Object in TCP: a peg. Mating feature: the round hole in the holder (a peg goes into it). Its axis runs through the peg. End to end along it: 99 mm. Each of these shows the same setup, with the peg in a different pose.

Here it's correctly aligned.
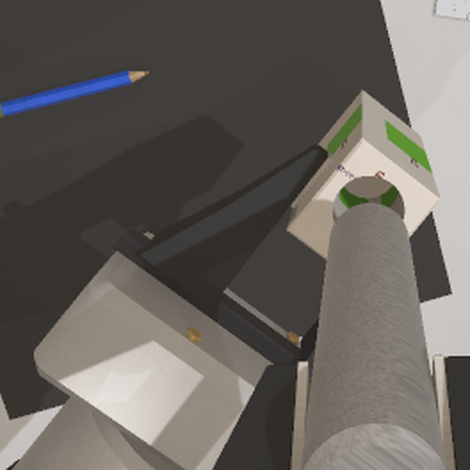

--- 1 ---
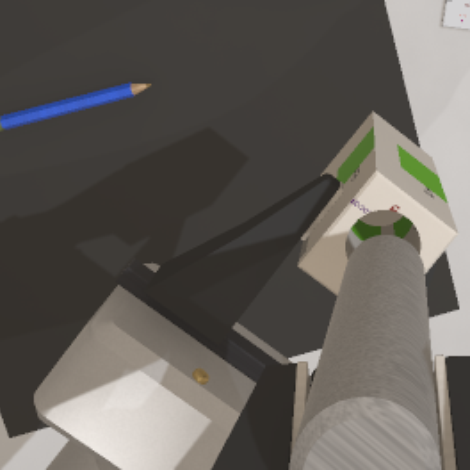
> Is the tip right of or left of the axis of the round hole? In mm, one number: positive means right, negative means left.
0.1
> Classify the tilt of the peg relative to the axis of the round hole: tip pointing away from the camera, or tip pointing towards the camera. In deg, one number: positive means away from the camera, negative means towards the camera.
7.6
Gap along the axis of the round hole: 13.0 mm

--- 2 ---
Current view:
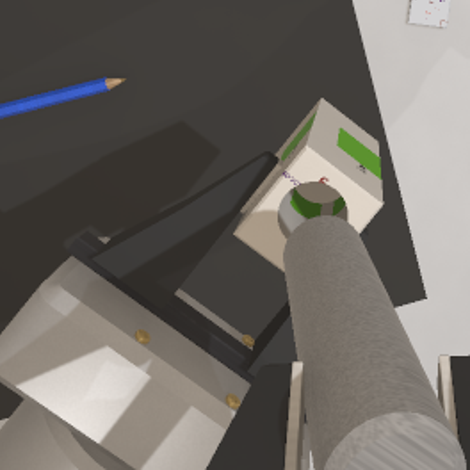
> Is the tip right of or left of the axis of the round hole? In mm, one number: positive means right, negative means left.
4.6
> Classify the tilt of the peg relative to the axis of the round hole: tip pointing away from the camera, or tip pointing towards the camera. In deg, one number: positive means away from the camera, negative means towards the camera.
3.6
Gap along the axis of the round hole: 31.0 mm

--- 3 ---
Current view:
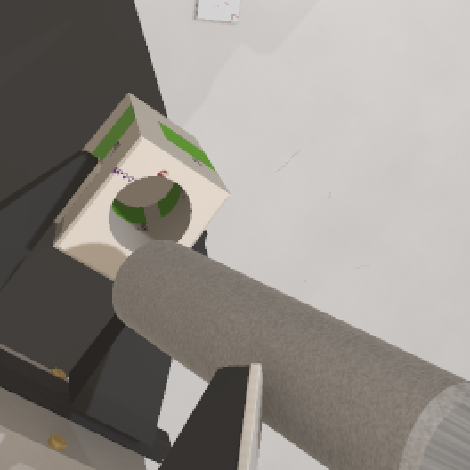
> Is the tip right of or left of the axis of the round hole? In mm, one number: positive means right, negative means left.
-3.0
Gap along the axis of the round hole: 26.1 mm

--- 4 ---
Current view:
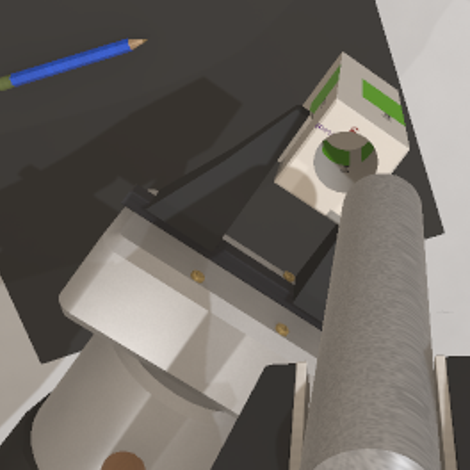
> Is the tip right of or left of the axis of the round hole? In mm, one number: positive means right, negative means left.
10.6
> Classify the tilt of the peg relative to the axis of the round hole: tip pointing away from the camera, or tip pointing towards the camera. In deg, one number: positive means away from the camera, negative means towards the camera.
-3.1
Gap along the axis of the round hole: 51.5 mm

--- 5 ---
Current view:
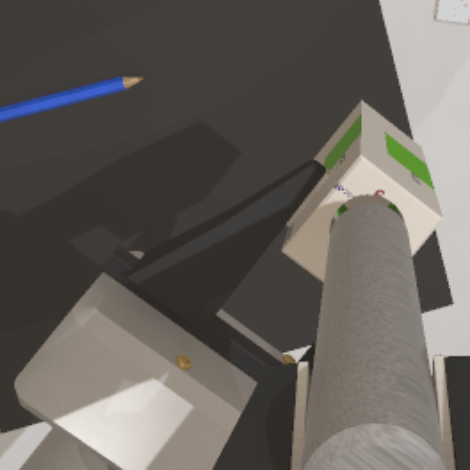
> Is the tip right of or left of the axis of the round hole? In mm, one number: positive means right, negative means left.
0.4
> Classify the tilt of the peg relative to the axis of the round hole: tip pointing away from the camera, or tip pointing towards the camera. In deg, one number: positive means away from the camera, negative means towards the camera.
0.0
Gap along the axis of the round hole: 11.2 mm
